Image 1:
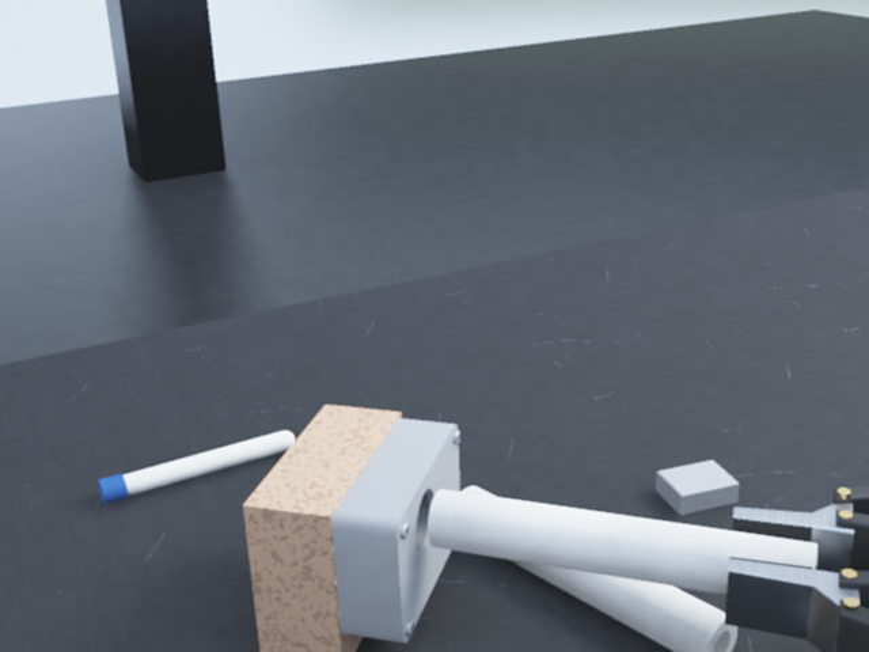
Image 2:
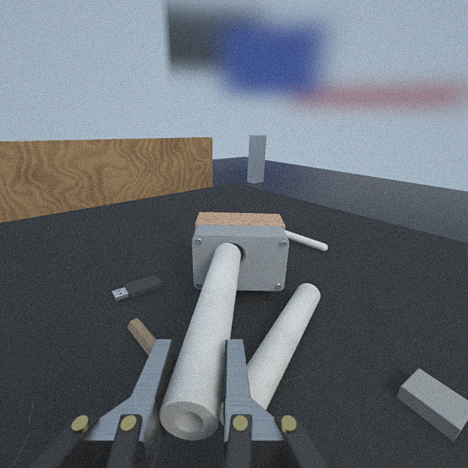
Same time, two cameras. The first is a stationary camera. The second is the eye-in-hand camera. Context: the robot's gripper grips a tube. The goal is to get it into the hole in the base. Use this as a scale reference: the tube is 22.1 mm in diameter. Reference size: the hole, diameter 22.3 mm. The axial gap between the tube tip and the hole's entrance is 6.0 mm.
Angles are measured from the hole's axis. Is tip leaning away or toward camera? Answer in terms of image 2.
away

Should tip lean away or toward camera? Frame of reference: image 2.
toward

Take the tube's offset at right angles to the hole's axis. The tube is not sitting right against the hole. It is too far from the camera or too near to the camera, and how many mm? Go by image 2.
Too near to the camera, by 4 mm.

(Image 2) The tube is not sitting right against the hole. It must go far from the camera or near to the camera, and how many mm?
Far from the camera, by 4 mm.

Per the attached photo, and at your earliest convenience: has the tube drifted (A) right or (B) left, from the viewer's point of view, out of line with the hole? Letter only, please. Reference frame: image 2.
B

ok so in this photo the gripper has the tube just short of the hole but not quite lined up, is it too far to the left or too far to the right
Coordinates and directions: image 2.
too far to the left

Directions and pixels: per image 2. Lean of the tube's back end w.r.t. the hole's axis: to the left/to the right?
Left

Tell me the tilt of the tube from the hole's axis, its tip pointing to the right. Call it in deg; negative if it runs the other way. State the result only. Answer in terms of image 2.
5

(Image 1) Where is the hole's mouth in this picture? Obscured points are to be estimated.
(425, 521)

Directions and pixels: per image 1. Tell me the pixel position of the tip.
(438, 518)

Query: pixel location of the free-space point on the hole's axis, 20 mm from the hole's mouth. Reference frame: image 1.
(475, 528)

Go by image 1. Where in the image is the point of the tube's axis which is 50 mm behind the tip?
(564, 537)

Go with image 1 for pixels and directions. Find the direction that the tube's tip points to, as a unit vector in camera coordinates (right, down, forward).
[-0.93, -0.08, 0.35]

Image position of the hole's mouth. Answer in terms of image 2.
(230, 256)

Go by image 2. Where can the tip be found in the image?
(227, 255)

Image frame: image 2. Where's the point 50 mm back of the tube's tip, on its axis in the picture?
(220, 287)

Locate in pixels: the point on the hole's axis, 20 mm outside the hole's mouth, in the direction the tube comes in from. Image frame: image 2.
(230, 267)

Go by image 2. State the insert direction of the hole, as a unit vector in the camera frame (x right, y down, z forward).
[0.00, -0.39, 0.92]

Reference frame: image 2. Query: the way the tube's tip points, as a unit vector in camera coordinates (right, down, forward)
[0.08, -0.36, 0.93]

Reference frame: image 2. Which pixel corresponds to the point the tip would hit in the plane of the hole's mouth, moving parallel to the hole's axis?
(227, 251)

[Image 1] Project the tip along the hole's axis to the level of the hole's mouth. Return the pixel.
(423, 516)

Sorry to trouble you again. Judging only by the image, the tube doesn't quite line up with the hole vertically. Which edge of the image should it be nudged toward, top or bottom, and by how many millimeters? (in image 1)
Bottom, 2 mm
